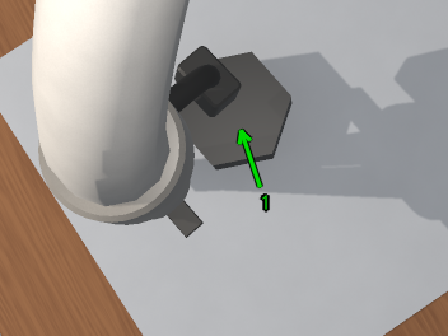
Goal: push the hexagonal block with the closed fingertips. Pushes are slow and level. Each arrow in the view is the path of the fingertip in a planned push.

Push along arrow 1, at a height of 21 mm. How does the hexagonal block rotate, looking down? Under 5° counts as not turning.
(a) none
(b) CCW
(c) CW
a
